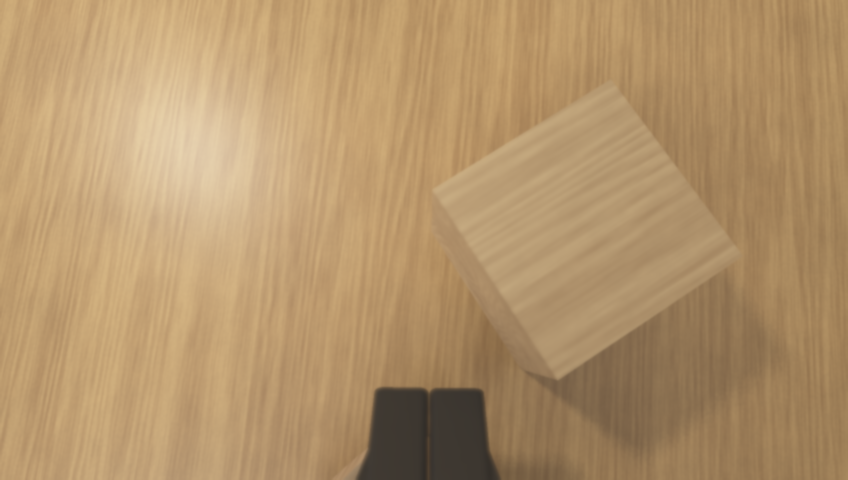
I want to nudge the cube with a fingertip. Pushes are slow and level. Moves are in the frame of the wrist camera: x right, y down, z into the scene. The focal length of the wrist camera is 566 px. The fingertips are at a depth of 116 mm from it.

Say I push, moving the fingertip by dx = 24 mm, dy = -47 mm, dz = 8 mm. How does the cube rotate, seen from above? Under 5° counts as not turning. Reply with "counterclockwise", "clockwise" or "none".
clockwise
